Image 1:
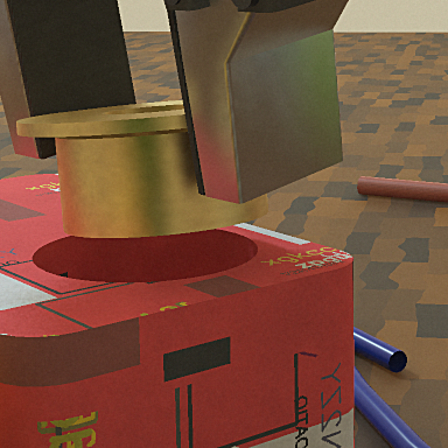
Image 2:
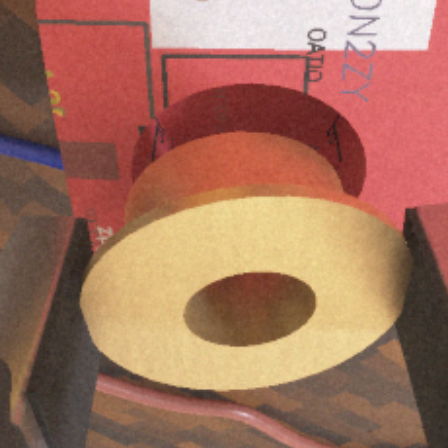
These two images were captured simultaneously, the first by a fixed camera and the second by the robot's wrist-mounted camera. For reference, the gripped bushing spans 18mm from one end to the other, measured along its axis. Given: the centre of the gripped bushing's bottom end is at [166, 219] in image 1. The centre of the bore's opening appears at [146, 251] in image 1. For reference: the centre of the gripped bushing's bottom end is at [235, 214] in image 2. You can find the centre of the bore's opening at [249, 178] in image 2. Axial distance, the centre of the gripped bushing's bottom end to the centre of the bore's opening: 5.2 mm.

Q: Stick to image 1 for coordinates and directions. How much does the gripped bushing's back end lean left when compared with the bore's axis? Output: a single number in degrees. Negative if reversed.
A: 3
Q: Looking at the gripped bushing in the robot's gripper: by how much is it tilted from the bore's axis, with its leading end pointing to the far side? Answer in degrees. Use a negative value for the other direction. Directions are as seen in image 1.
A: -5
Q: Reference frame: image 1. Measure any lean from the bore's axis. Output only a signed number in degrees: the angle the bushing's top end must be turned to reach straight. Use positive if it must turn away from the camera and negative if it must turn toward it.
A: -5
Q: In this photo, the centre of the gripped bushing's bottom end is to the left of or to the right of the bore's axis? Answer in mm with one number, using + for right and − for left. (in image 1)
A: 3
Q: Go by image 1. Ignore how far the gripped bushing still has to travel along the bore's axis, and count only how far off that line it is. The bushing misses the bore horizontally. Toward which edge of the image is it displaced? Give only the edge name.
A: right
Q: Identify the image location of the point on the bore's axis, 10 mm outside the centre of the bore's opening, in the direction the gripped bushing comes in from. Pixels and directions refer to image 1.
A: [144, 191]
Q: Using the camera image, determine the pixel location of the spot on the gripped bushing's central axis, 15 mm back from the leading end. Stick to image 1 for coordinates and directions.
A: [158, 127]
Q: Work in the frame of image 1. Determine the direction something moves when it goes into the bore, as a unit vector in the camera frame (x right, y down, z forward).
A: [0.01, 0.99, 0.14]
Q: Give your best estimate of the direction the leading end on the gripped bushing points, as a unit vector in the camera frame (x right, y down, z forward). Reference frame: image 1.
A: [0.08, 0.99, 0.06]
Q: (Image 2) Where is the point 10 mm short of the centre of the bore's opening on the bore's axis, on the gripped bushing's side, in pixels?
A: [250, 226]
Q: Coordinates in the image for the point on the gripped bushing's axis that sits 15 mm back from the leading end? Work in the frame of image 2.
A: [247, 293]
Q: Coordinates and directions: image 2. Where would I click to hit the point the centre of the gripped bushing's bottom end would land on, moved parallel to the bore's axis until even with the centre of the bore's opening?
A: [235, 190]
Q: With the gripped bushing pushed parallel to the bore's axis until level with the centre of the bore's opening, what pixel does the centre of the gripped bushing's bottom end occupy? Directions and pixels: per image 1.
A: [167, 250]
